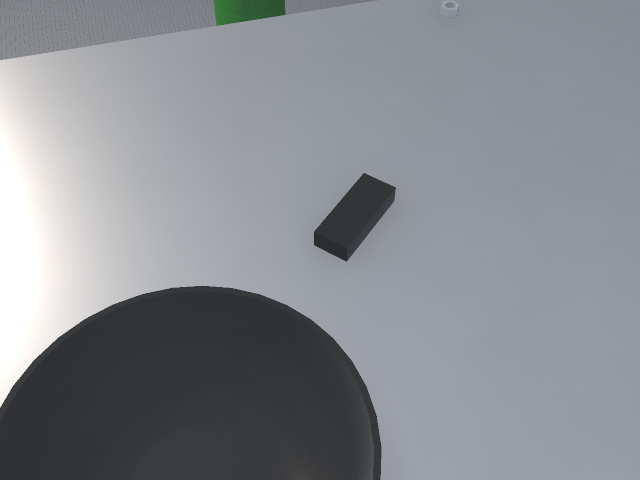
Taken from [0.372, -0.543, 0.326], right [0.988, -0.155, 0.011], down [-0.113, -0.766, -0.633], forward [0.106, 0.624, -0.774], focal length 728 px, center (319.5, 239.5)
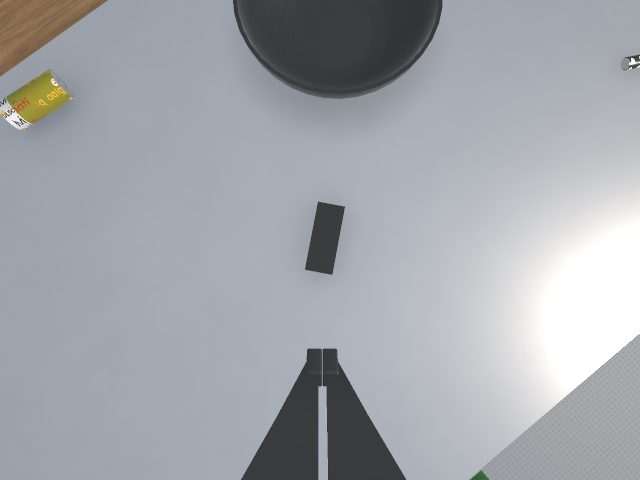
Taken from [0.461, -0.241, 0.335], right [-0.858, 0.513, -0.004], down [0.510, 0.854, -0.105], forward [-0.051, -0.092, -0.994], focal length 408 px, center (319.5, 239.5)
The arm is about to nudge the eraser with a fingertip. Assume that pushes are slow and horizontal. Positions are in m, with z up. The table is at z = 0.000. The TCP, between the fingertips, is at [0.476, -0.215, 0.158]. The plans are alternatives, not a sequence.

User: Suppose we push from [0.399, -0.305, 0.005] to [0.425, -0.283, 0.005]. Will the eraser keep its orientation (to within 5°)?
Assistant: Yes.

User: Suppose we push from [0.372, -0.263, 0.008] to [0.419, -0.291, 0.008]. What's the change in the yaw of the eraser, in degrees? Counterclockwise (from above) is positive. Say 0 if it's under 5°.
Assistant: 22

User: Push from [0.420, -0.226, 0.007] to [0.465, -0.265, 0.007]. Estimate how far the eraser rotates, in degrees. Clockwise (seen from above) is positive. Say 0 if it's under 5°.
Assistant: 47

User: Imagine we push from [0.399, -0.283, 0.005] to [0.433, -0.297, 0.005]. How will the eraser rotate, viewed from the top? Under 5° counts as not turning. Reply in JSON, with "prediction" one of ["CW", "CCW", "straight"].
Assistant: {"prediction": "CCW"}

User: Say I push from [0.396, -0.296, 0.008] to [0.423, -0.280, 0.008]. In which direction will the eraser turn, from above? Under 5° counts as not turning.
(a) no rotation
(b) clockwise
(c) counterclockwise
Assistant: a

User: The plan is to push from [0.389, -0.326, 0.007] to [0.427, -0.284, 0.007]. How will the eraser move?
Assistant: It slides along with almost no turn.

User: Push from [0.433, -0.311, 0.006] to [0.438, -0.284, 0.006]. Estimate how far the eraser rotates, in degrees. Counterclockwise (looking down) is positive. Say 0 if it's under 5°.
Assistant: -22

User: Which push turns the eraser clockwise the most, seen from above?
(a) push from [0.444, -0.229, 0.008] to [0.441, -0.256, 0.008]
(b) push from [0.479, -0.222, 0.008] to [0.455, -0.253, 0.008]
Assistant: (a)

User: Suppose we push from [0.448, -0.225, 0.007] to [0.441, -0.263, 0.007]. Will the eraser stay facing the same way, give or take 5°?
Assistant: No

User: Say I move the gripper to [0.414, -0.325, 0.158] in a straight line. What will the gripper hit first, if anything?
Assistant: Nothing

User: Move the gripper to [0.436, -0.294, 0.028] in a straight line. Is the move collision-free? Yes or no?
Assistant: Yes
